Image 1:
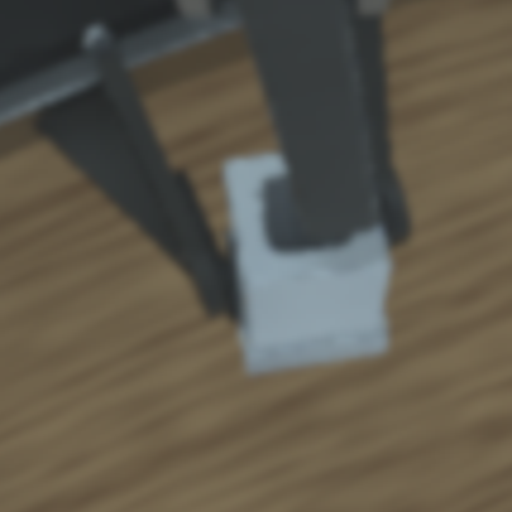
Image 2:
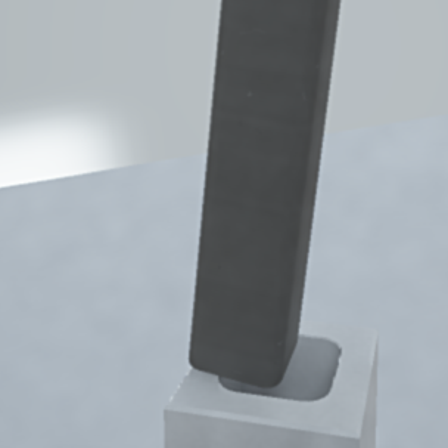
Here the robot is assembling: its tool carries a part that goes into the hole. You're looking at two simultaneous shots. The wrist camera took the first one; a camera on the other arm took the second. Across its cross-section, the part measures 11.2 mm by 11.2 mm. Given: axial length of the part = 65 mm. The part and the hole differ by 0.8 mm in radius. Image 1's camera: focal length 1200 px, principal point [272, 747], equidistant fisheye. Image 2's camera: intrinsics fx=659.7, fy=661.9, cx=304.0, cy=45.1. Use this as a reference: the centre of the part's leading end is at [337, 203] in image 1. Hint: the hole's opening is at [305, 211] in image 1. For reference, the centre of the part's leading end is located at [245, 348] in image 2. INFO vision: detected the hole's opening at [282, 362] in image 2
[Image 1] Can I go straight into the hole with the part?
No. Tilt the part's back end 8° to the right and 2° toward the viewer, pivoting on its leading end. Move the part 4.5 mm to the left and 1.0 mm toward the viewer. Then guide it straight in.

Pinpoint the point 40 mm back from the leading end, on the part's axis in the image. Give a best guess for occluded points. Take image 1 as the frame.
[302, 45]

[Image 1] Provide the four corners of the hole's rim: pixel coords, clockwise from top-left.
[255, 179], [341, 166], [357, 243], [269, 257]

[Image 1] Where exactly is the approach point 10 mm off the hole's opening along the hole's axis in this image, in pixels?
[306, 180]

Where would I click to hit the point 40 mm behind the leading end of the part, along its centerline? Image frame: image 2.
[281, 18]

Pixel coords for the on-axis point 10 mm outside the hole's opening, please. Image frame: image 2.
[283, 281]

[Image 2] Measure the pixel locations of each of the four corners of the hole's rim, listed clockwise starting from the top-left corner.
[245, 328], [343, 340], [326, 404], [212, 387]

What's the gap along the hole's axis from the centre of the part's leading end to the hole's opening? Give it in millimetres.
1.1 mm

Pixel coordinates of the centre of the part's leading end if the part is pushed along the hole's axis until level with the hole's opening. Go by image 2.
[245, 357]

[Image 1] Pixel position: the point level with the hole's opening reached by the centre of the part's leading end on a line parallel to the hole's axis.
[337, 206]

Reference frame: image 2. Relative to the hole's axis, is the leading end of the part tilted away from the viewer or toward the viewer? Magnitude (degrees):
away, 6°

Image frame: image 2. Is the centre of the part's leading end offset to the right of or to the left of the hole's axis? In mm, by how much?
left, 4.4 mm

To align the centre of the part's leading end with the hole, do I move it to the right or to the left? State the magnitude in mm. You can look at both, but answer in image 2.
right, 4.4 mm
